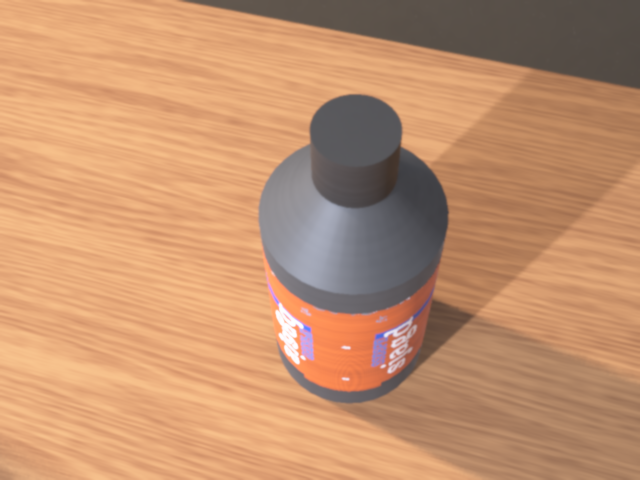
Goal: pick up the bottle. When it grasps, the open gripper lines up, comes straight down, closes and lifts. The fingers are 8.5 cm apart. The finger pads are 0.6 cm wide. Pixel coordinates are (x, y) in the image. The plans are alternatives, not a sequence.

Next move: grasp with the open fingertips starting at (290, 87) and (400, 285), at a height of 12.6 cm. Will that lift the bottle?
Yes.

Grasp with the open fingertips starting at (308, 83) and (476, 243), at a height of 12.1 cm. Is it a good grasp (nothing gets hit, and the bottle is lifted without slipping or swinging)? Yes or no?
No

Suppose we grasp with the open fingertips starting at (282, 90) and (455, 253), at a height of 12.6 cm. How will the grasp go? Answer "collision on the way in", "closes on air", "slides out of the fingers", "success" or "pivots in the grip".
success

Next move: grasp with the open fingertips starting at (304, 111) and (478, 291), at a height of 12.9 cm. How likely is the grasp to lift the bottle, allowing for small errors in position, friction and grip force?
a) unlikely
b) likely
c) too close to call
b

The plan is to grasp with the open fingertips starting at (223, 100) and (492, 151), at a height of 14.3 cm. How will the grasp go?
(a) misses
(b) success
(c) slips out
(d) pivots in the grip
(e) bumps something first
b
